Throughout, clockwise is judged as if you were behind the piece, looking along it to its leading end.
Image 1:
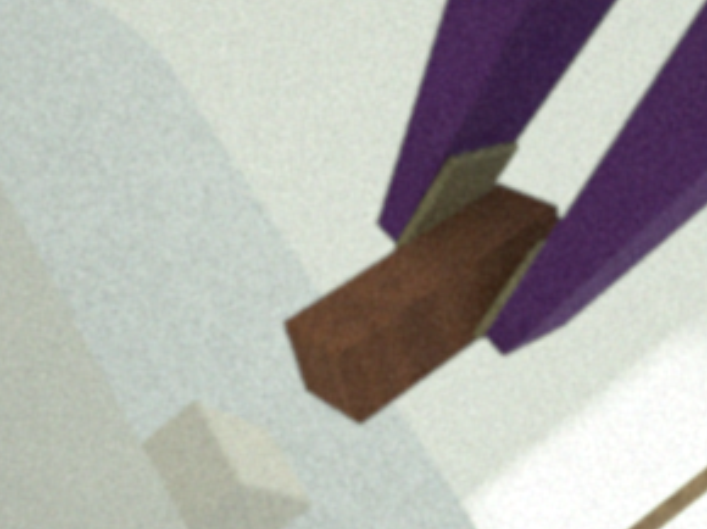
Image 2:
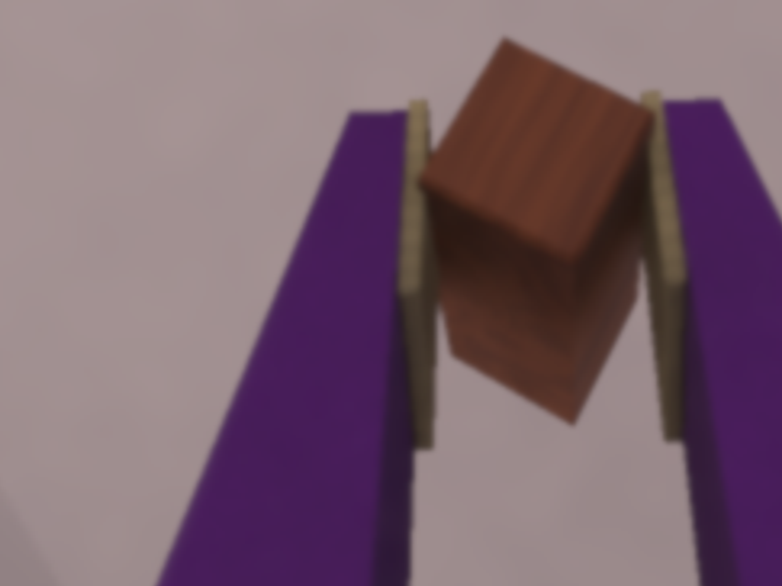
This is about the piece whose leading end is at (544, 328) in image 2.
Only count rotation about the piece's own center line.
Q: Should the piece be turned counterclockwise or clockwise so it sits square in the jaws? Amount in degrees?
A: 31° counterclockwise
